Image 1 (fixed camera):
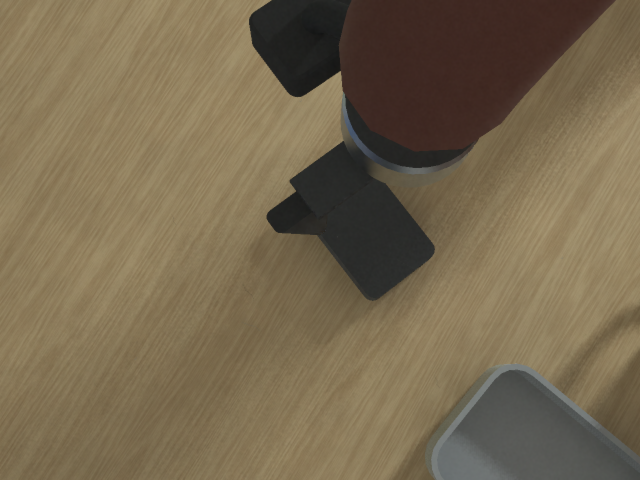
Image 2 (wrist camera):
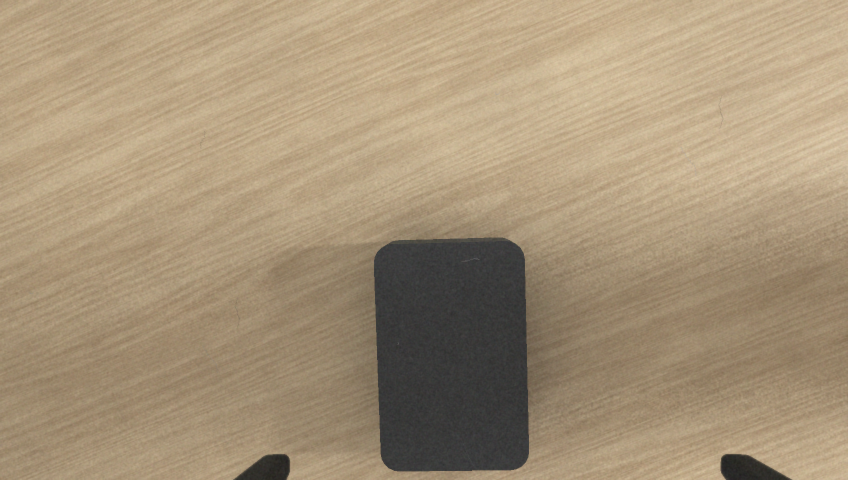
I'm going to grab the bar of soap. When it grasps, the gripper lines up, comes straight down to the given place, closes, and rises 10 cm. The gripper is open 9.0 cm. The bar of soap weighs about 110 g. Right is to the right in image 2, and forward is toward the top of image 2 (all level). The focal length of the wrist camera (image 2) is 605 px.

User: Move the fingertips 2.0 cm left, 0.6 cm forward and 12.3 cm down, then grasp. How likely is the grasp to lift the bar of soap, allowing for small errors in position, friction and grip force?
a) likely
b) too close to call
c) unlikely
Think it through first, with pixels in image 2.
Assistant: Open fingertips: (320, 323) and (537, 321)
Their height above the table: 0.9 cm
Way in: clear.
The fingers overlap it by 1.7 cm from their tips.
Width at the pads: 5.8 cm
Once gripped, the pads press on it head-on.
Weight: about 110 g
Center of mass: (451, 349), 1.1 cm horizontally from the middle of where it's gripped
The pads can hold that.
Answer: a

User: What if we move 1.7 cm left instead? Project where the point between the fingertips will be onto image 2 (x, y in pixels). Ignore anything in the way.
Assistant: (423, 463)

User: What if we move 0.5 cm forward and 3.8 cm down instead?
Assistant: (490, 389)

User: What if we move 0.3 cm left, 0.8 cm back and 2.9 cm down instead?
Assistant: (481, 445)
